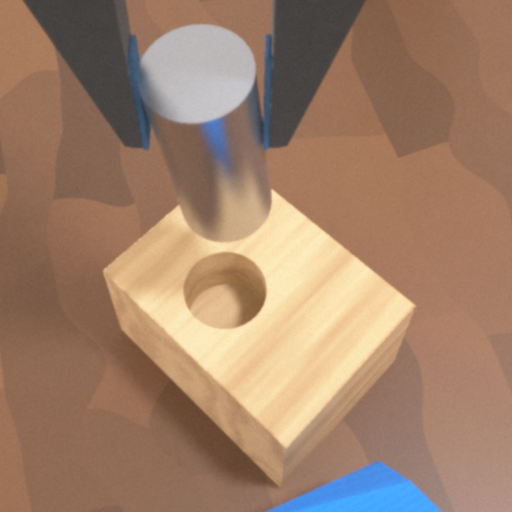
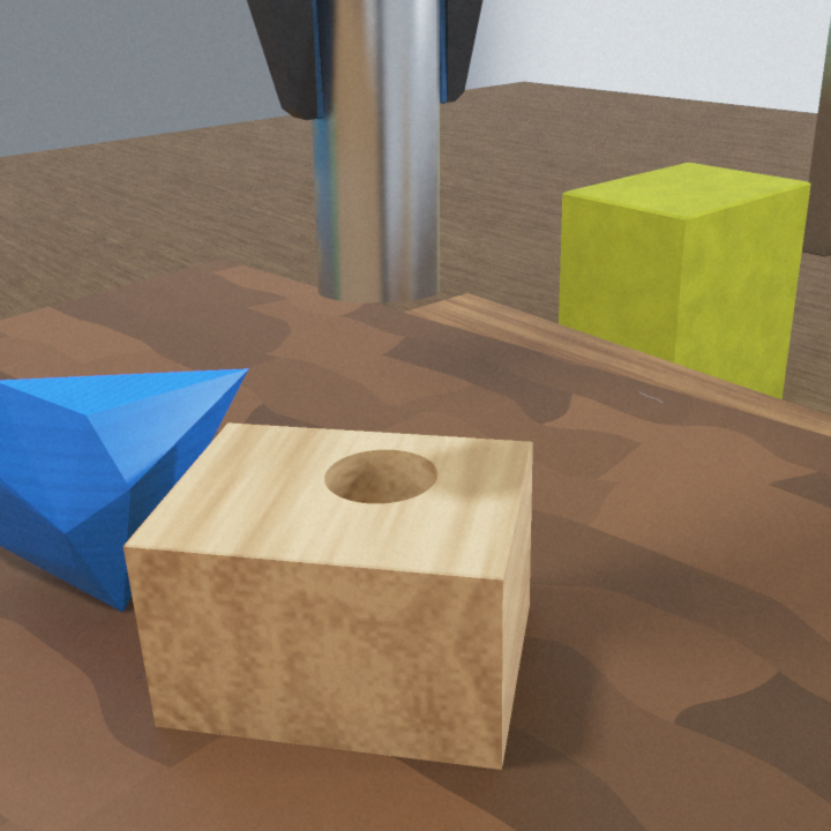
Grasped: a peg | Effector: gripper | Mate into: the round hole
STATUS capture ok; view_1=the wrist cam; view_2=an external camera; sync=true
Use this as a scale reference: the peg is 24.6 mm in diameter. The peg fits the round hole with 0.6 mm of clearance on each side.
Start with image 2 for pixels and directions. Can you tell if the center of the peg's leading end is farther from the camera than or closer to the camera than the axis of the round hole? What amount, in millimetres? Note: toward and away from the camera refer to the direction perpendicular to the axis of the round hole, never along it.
5.0 mm closer
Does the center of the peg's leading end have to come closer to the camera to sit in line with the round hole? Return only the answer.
no
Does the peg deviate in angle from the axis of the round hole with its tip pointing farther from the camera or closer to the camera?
closer
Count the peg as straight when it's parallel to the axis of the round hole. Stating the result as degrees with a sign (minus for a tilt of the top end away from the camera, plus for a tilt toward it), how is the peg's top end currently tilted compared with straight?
-6°
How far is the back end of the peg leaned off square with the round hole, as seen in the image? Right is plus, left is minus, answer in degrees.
2°
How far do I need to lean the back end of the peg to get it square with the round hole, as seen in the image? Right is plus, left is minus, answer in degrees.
-2°
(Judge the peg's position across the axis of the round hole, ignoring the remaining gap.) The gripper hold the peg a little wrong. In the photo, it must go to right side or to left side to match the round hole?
Left side
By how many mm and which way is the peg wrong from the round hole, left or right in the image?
1.4 mm right
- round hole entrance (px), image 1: (225, 289)
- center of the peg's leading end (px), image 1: (226, 200)
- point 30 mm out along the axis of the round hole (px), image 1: (222, 243)
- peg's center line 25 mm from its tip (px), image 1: (215, 155)
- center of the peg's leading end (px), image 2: (378, 290)
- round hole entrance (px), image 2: (381, 475)
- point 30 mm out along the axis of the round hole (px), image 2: (374, 351)
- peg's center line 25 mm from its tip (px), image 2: (376, 163)
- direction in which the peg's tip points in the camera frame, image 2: [0.01, 0.95, 0.32]
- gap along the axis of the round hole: 45.3 mm
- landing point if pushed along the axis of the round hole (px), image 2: (388, 485)
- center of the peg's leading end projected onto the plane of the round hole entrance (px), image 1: (229, 274)
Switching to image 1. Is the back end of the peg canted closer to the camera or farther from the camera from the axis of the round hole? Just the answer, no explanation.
closer
